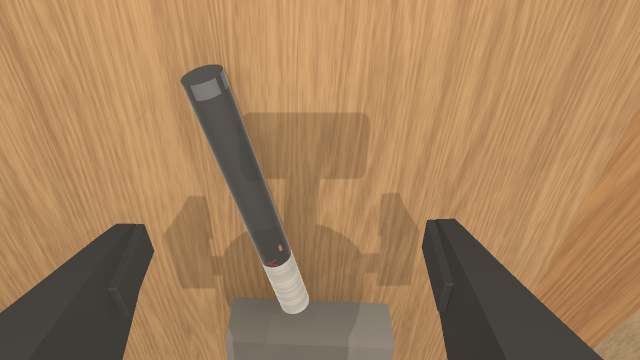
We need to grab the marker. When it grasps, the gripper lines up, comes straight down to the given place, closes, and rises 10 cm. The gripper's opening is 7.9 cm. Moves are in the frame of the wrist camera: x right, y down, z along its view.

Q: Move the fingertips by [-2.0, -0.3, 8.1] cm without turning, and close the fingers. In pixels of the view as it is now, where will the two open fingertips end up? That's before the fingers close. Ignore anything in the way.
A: [173, 208] and [340, 205]

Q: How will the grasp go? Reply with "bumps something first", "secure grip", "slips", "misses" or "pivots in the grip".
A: secure grip
